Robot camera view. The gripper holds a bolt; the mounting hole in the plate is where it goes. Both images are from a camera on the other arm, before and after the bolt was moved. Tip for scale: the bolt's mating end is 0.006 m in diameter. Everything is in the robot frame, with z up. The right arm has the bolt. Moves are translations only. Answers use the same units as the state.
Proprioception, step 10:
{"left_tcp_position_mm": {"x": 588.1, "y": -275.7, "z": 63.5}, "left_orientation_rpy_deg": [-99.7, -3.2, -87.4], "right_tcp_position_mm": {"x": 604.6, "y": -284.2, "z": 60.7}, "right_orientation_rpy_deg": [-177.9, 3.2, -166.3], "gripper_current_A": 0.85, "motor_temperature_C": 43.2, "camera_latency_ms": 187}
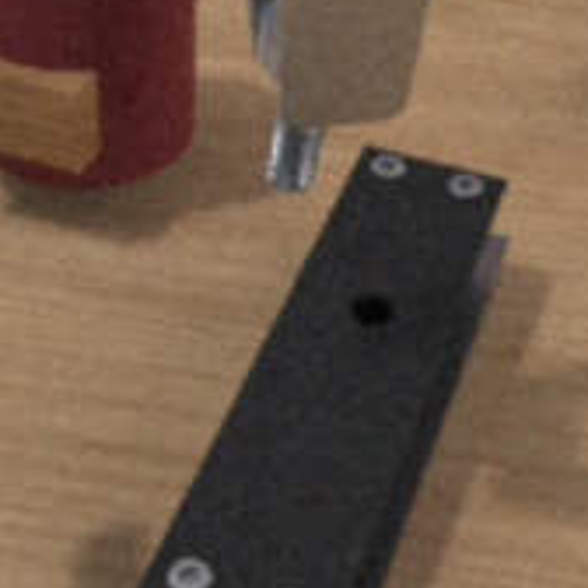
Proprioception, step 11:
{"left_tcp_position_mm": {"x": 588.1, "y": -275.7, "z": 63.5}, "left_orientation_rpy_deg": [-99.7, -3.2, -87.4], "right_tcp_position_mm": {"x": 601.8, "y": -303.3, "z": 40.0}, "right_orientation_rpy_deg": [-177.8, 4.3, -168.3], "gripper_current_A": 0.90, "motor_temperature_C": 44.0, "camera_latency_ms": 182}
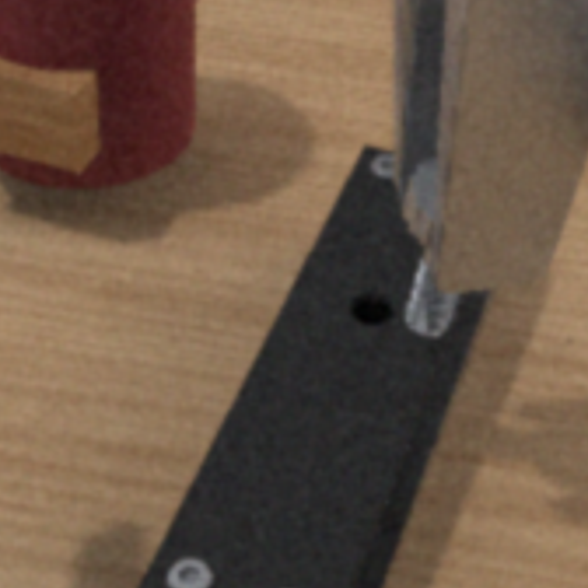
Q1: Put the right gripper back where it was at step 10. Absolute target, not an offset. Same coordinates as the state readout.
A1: {"x": 604.6, "y": -284.2, "z": 60.7}
